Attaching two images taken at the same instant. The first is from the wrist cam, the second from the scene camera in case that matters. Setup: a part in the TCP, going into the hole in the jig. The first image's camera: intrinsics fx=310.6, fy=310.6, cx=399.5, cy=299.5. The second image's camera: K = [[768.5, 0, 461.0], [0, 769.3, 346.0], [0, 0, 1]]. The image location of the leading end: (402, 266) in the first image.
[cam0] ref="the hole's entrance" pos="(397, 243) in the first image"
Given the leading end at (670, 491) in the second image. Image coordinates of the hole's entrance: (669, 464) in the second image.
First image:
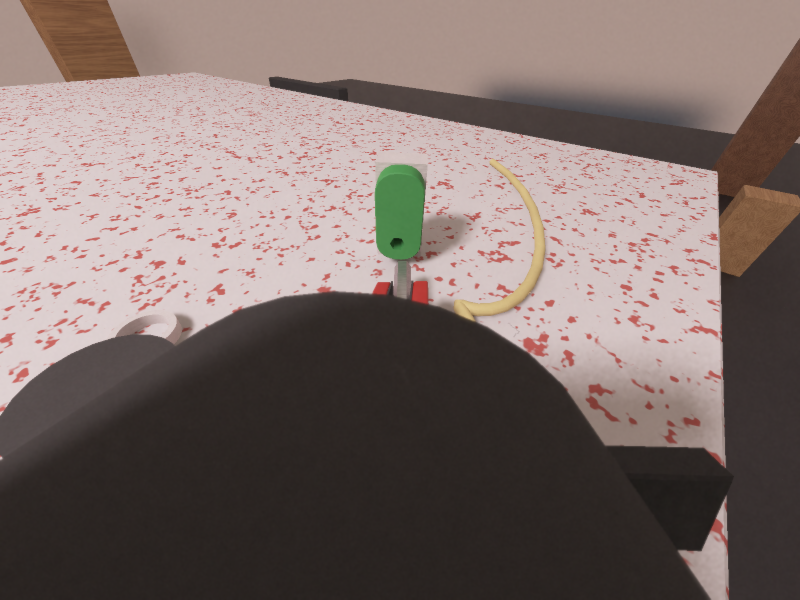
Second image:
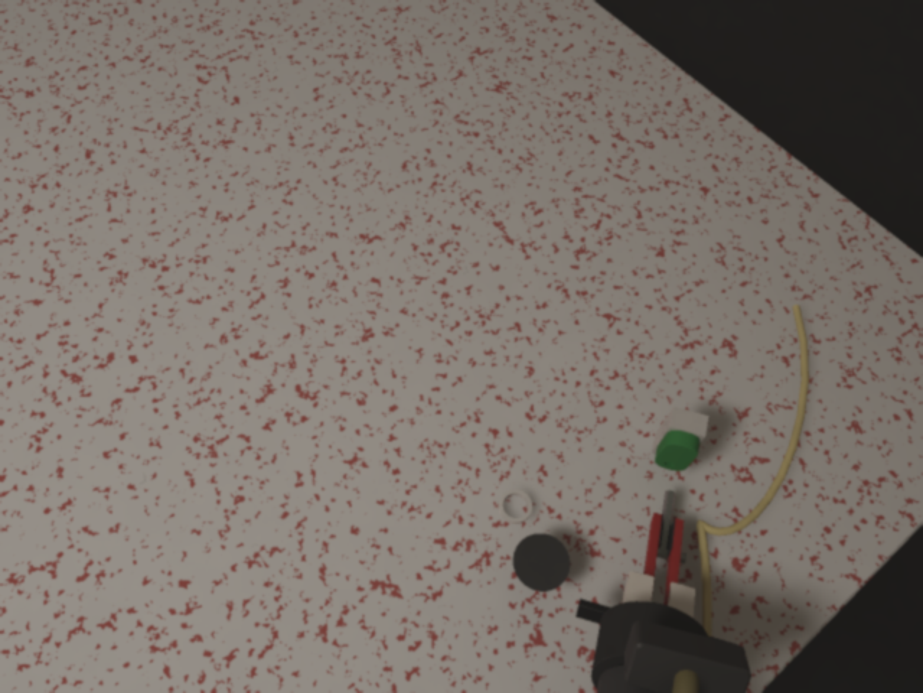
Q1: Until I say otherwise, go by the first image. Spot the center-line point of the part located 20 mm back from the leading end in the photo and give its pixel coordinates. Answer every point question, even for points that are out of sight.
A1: (402, 290)

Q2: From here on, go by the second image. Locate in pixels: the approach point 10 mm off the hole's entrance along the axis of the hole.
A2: (667, 475)

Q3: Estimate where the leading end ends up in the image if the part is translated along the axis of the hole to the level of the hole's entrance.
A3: (675, 465)

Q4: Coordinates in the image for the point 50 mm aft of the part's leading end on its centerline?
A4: (662, 553)

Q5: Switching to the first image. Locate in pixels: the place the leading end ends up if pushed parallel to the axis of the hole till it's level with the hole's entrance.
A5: (404, 243)

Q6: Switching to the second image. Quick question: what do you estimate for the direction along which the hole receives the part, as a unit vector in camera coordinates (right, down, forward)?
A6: [0.29, -0.83, 0.47]

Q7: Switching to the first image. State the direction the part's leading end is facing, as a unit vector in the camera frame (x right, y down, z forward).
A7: [0.02, -0.66, 0.75]

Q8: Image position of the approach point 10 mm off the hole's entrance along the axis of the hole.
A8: (396, 253)

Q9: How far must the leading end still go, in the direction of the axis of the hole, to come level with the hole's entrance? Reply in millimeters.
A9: 22.6 mm

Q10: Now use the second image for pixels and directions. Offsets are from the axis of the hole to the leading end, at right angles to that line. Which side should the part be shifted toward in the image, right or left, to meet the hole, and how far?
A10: Left, 4.3 mm

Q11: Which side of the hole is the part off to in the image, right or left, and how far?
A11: Right, 4.3 mm

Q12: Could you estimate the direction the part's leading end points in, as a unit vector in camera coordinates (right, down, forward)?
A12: [0.26, -0.84, 0.48]

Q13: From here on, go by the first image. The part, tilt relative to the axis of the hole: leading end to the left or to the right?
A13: Left

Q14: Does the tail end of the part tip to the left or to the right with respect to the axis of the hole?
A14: Right
